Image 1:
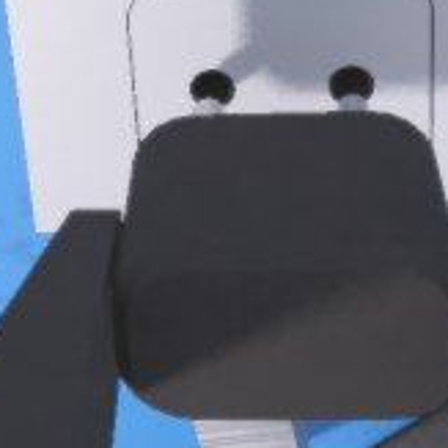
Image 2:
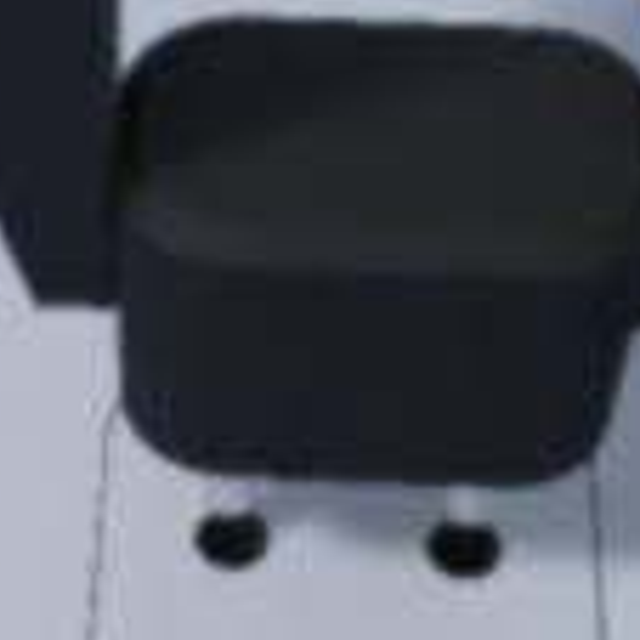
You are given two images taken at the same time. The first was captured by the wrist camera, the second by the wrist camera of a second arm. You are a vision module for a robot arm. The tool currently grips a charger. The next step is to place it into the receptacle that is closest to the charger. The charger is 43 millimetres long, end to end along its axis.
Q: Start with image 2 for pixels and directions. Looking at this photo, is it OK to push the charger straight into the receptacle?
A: Yes. It's lined up and straight, so push it straight in.
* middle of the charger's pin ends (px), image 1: (280, 108)
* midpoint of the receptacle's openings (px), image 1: (281, 87)
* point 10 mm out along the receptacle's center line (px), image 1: (283, 128)
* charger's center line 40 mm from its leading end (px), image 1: (289, 323)
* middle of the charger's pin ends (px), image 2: (348, 500)
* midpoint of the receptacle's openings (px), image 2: (348, 543)
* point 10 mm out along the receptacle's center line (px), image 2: (356, 473)
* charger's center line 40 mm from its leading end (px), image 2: (387, 157)
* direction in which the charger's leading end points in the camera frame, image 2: [0.00, 0.57, 0.82]
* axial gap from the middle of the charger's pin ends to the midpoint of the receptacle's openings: 5.8 mm
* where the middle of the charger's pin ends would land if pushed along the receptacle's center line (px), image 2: (344, 540)
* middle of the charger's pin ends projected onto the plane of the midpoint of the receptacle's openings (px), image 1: (279, 85)
